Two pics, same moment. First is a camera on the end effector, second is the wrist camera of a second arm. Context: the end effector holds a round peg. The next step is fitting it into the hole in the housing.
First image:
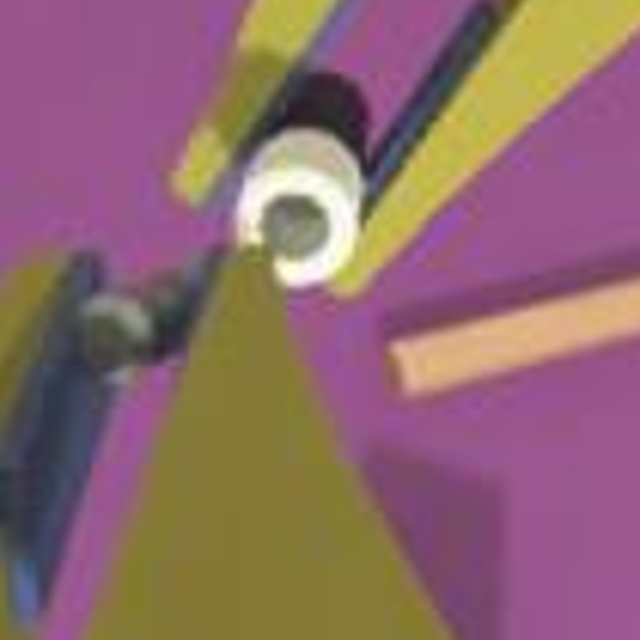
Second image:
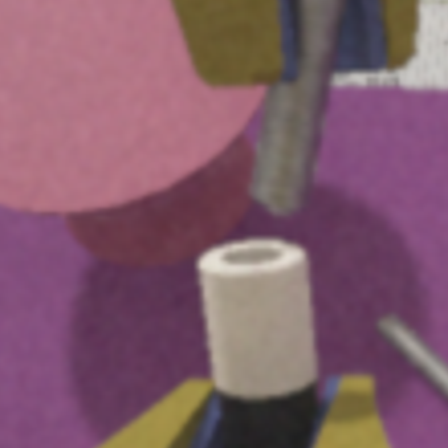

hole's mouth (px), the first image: (294,227)
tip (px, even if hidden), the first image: (234,279)
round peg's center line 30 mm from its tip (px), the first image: (106,342)
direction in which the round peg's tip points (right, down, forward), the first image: [0.16, -0.14, 0.98]
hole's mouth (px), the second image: (252,255)
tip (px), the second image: (278,207)
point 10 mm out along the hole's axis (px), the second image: (242,161)
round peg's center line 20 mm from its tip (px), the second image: (310,21)
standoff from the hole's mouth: 3.6 mm
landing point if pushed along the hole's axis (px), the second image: (282,239)
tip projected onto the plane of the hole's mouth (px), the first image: (238,266)
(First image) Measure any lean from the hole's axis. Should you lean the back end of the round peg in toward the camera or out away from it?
away
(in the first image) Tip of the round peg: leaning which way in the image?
Right
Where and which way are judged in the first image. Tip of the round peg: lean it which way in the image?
Left
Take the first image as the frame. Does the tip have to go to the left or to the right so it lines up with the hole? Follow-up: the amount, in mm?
right, 3.8 mm
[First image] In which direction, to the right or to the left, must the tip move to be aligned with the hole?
right
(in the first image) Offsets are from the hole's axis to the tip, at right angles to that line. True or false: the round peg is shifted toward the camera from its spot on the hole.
False
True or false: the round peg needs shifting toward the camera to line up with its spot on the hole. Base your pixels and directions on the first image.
True
